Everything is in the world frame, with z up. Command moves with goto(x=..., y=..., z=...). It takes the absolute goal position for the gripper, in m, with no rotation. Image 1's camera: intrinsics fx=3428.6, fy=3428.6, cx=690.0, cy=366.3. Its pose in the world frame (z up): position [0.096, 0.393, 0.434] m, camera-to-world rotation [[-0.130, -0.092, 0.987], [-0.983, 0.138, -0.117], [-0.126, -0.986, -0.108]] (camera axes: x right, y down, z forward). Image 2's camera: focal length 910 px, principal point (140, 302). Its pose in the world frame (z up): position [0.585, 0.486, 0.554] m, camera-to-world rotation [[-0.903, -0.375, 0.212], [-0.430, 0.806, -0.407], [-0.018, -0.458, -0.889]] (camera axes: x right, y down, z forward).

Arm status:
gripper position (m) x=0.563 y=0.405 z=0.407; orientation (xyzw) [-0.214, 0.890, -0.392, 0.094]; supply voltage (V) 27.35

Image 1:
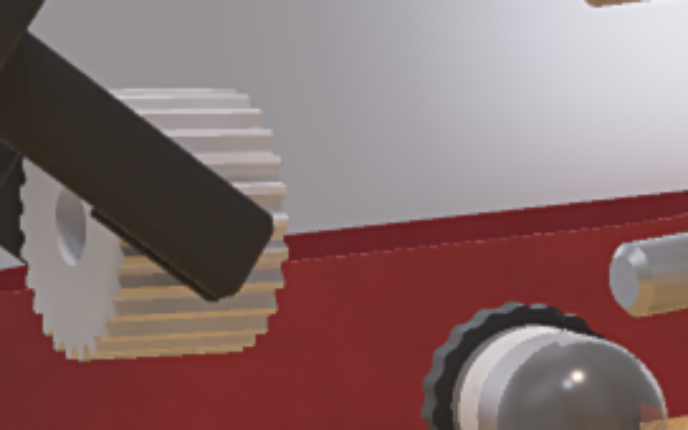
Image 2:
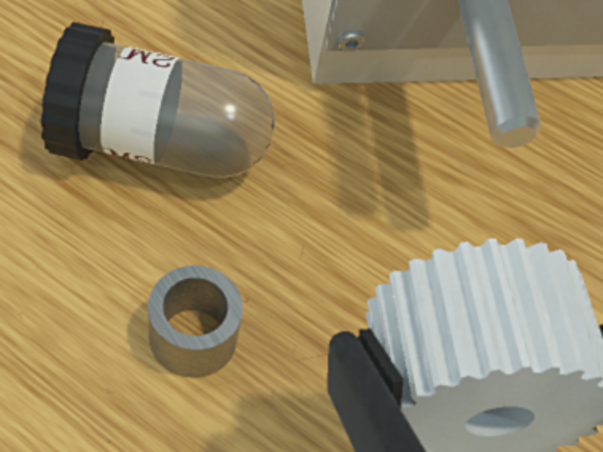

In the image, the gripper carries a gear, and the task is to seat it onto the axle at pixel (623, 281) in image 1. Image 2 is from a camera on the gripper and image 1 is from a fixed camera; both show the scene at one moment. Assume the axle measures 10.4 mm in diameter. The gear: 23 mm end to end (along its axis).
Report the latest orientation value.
[-0.214, 0.890, -0.392, 0.094]
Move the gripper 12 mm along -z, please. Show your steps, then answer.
Now at x=0.563 y=0.405 z=0.407
Move by x=0.000 y=0.000 z=-0.012
x: 0.563 + 0.000 = 0.563
y: 0.405 + 0.000 = 0.405
z: 0.407 - 0.012 = 0.395
Final answer: goto(x=0.563, y=0.405, z=0.395)
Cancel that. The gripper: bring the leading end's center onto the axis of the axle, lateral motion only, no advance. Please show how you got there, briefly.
Now at x=0.563 y=0.405 z=0.407
Move by x=-0.021 y=-0.010 z=-0.016
x: 0.563 - 0.021 = 0.542
y: 0.405 - 0.010 = 0.395
z: 0.407 - 0.016 = 0.391
Final answer: goto(x=0.542, y=0.395, z=0.391)
